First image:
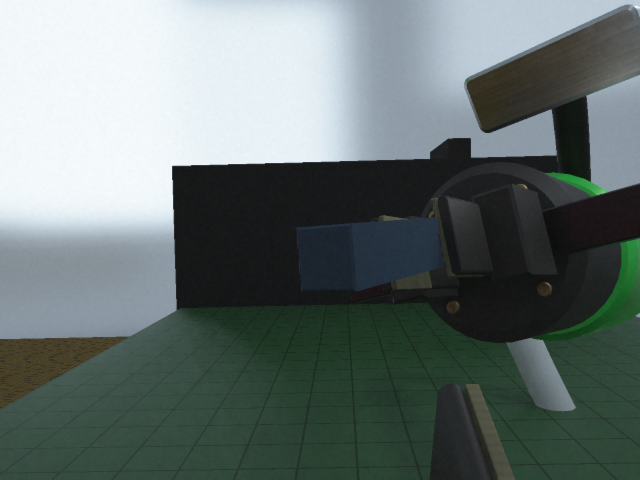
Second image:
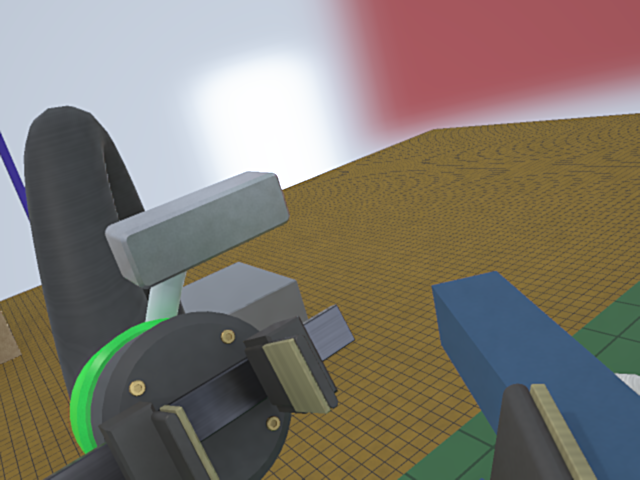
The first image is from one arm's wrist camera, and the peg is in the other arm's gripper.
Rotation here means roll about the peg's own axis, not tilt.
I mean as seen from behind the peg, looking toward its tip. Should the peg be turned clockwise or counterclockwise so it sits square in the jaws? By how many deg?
12 degrees clockwise

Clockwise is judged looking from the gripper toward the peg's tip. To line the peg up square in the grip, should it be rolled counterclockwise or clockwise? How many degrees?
12 degrees clockwise

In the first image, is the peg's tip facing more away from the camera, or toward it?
Toward
